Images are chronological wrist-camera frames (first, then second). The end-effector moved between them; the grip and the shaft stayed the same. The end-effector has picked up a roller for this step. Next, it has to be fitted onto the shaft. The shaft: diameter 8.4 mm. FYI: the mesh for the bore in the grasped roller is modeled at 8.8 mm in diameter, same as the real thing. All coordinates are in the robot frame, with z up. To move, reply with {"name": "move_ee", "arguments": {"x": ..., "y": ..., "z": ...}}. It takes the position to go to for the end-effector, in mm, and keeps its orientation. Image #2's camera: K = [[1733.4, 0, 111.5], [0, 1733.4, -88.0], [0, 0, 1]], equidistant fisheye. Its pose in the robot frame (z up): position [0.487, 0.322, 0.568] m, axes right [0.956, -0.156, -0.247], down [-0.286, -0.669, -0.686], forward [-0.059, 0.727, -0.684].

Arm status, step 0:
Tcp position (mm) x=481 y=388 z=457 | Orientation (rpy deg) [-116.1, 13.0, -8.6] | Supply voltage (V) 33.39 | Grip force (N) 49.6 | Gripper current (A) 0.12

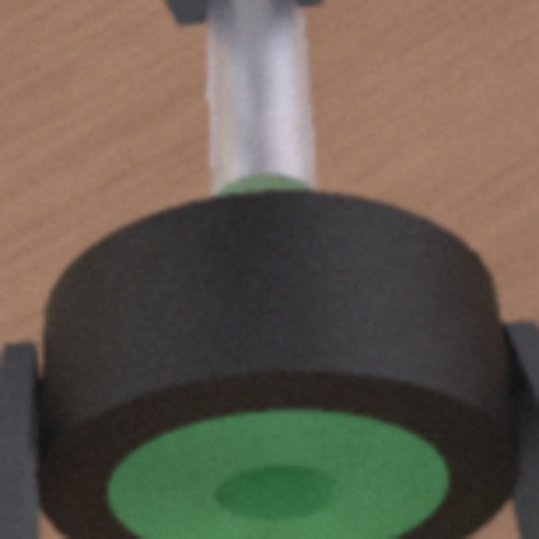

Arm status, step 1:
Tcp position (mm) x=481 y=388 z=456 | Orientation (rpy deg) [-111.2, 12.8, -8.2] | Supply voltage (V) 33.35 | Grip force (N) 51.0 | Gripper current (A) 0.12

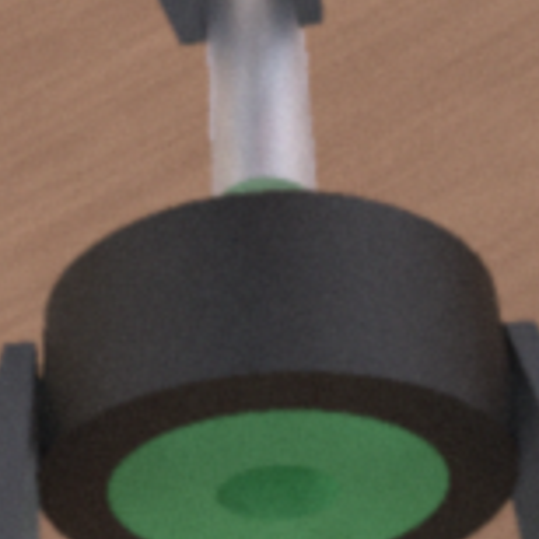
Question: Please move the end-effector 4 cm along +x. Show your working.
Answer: Now at x=481 y=388 z=456
Move by x=40 y=0 z=0
x: 481 + 40 = 521
y: 388 + 0 = 388
z: 456 + 0 = 456
Answer: {"name": "move_ee", "arguments": {"x": 521, "y": 388, "z": 456}}
